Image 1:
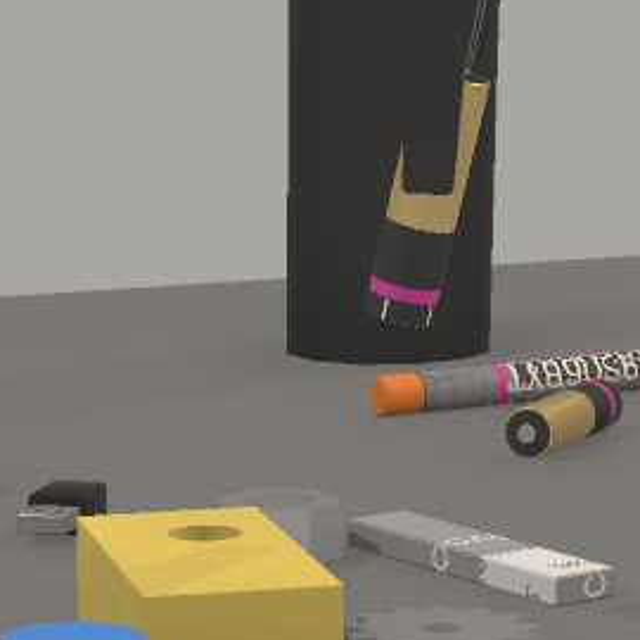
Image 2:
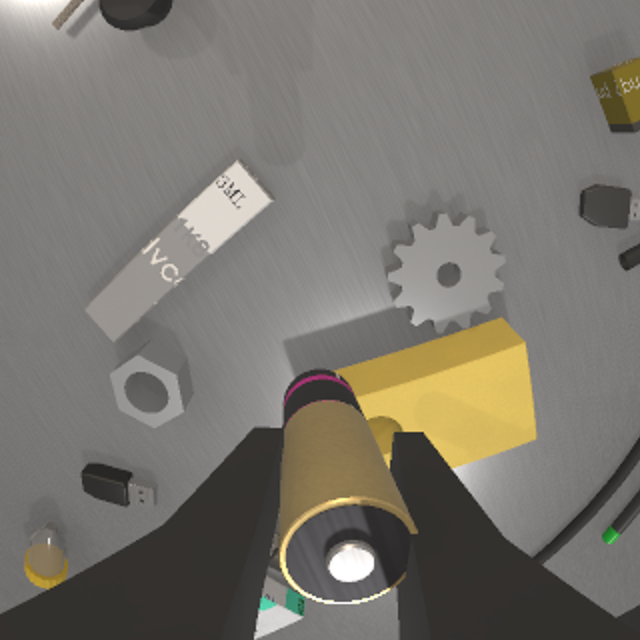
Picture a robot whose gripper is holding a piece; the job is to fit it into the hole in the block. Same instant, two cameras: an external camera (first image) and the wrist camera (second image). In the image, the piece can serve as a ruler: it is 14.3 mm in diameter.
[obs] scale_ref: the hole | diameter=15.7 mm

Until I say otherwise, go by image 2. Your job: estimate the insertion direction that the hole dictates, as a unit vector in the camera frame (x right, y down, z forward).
[0.06, -0.27, 0.96]
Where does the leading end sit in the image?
(319, 402)
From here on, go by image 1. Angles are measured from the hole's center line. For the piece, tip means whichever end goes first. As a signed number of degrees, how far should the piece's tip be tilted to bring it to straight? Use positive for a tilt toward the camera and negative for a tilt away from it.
+6°
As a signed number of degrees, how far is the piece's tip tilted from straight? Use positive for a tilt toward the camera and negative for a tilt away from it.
-6°
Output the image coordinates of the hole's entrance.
(204, 533)
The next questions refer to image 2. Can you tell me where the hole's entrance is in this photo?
(379, 436)
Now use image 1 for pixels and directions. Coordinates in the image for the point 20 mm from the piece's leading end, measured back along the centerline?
(420, 221)
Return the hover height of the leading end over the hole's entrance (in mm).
41.7 mm
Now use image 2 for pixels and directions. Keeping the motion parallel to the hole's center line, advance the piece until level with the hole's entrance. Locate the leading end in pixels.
(321, 326)
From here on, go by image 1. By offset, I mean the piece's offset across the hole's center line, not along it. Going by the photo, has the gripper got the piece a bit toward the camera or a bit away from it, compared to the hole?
A bit away from the camera, 15.3 mm.
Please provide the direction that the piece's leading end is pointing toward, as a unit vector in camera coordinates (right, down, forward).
[-0.17, 0.89, 0.43]
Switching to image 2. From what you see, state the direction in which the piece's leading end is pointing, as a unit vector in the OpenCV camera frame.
[-0.02, -0.06, 1.00]
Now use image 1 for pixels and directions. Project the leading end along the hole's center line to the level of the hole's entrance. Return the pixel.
(394, 516)
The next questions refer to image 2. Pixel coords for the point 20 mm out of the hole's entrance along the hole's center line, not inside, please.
(385, 476)
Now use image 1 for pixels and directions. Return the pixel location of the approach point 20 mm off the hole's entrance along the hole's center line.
(204, 437)
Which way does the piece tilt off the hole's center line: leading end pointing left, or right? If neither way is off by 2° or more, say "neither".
left
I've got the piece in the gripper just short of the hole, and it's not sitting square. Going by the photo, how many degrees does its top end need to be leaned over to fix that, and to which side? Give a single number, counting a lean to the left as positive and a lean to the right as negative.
12°
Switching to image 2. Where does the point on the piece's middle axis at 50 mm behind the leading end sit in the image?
(350, 557)
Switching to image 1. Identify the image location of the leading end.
(397, 317)
